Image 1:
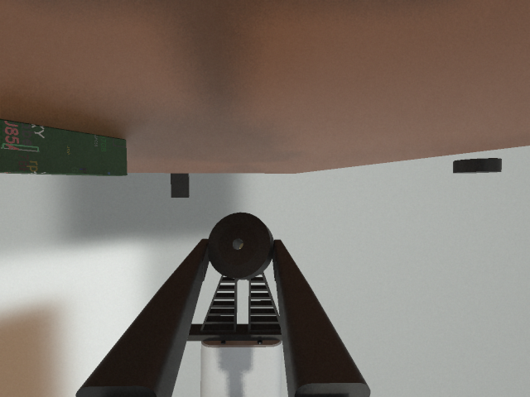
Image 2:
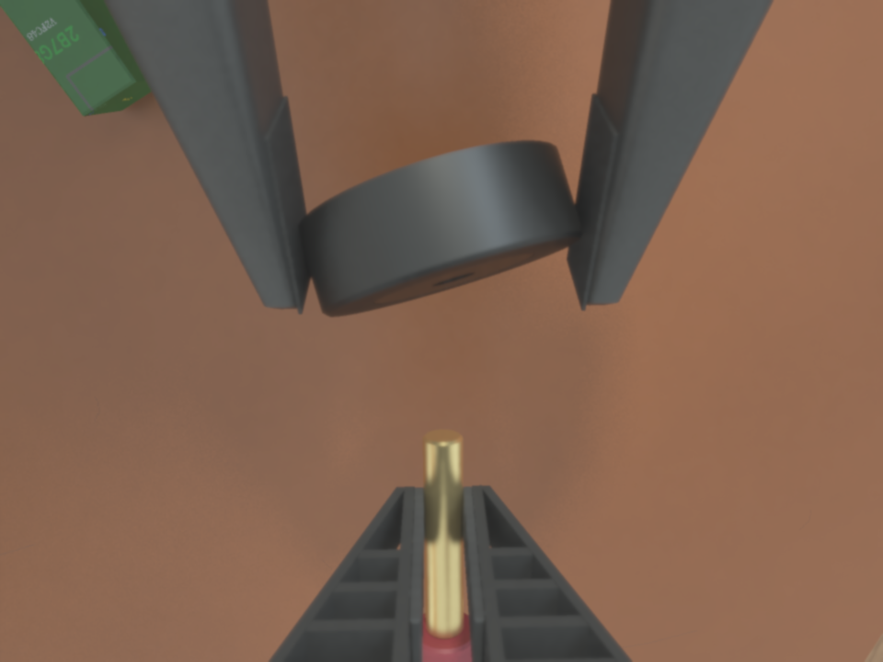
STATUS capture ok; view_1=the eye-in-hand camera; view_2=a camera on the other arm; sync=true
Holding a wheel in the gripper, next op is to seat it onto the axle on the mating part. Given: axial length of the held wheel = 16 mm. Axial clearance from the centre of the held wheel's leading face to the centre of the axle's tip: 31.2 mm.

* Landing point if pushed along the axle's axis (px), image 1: [245, 246]
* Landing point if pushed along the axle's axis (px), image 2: [454, 436]
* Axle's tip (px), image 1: [242, 245]
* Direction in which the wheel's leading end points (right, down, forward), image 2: [0.29, 0.96, -0.01]

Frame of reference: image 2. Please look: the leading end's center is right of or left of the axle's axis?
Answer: Right

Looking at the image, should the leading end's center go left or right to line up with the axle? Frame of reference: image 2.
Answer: Left

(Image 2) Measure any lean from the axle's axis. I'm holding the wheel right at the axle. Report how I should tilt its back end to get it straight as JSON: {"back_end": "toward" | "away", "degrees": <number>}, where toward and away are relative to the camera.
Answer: {"back_end": "toward", "degrees": 12}

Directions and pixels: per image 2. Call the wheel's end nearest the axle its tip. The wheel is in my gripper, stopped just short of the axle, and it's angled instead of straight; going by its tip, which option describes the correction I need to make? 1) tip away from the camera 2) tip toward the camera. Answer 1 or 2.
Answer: 1
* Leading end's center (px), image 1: [244, 247]
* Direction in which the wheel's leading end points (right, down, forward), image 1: [0.23, 0.34, 0.91]
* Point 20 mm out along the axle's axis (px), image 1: [242, 246]
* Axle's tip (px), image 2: [442, 435]
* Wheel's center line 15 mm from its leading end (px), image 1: [238, 244]
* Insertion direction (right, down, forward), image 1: [-0.04, 0.14, 0.99]
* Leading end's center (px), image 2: [453, 279]

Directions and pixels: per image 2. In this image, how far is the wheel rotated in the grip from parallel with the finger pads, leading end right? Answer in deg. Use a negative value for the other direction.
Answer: 16

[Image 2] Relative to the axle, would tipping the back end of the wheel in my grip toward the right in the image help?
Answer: Yes
